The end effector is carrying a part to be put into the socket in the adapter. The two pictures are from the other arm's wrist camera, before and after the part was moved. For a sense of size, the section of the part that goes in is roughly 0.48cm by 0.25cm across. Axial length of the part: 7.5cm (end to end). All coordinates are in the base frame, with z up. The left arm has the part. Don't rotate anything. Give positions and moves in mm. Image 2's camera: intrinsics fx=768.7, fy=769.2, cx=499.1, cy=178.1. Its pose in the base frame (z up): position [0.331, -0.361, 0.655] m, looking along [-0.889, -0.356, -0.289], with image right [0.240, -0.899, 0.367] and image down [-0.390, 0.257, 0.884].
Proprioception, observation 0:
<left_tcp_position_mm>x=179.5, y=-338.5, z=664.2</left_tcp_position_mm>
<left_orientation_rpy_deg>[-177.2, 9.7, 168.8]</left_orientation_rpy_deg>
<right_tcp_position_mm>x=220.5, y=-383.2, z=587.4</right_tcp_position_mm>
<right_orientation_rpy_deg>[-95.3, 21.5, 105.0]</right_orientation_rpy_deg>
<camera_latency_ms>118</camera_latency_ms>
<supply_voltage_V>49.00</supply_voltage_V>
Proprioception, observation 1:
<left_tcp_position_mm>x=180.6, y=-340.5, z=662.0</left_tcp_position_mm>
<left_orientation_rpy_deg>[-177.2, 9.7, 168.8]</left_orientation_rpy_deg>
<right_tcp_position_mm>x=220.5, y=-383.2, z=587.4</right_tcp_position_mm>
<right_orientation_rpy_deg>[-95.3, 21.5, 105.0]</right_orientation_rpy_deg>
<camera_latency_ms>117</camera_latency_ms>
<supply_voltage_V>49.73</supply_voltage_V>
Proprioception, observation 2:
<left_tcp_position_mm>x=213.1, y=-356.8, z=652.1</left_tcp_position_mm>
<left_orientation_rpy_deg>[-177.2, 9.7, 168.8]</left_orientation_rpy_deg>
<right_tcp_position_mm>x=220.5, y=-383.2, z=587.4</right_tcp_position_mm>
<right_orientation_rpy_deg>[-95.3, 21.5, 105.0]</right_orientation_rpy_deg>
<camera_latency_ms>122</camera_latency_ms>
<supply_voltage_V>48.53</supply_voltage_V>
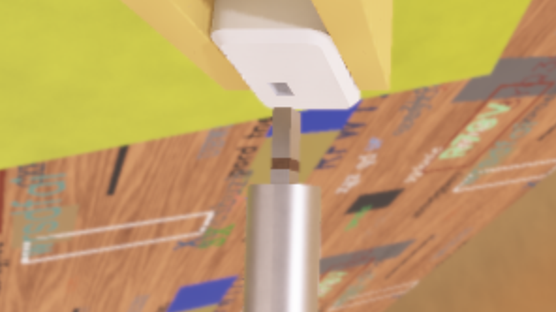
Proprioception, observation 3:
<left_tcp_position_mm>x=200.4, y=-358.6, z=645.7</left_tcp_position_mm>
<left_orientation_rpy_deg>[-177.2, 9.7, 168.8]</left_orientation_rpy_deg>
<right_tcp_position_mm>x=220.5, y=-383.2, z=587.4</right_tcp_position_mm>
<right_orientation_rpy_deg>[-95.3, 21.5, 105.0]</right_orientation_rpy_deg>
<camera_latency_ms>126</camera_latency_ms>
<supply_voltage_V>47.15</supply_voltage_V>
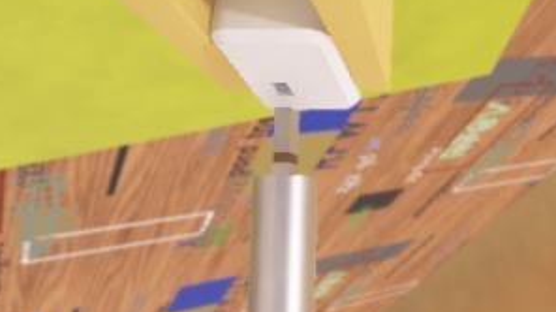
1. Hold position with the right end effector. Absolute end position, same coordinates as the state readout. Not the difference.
x=220.5, y=-383.2, z=587.4
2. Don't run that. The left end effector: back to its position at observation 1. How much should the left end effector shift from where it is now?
x=-19.8, y=18.1, z=16.3
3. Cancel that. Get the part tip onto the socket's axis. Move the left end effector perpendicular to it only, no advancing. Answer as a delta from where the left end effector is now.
x=3.9, y=1.1, z=0.1
